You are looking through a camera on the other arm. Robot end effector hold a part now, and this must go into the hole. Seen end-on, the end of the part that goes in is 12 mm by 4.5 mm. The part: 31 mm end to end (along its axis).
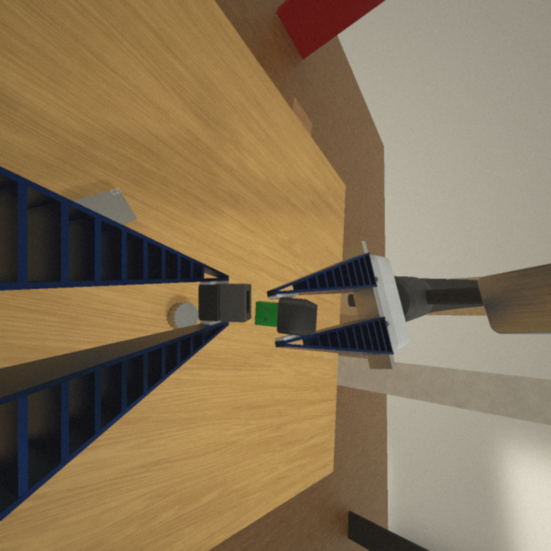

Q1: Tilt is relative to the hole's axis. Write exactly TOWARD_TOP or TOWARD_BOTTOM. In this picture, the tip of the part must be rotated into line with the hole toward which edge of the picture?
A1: TOWARD_BOTTOM
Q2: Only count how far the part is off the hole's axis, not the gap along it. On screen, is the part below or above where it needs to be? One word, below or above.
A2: below
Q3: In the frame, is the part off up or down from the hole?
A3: down
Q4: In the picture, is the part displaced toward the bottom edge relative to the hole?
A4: Yes
